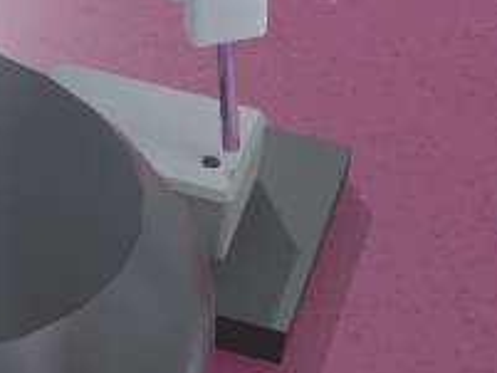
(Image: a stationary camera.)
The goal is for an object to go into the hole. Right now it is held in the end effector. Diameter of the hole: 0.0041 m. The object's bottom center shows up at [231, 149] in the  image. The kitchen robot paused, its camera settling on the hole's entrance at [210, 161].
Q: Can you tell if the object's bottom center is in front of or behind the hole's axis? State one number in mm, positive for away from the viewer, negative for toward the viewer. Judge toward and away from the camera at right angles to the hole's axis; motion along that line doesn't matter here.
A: +1.6
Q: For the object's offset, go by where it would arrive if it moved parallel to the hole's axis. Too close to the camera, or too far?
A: Too far.
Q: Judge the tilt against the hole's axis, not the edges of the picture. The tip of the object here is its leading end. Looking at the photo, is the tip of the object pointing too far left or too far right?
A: It's pointing too far right.
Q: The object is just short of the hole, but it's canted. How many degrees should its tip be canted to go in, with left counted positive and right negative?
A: +11°
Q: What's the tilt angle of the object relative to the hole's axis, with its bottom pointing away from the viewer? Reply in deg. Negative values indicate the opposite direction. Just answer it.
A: -15
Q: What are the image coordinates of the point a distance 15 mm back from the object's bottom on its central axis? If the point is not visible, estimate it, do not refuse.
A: [227, 85]
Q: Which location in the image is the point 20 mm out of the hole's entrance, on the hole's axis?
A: [222, 87]
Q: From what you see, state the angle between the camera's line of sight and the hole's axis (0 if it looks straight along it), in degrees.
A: 55
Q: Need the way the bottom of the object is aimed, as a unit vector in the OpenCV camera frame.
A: [0.08, 0.95, 0.30]
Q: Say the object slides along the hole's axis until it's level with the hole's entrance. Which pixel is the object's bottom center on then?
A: [229, 160]
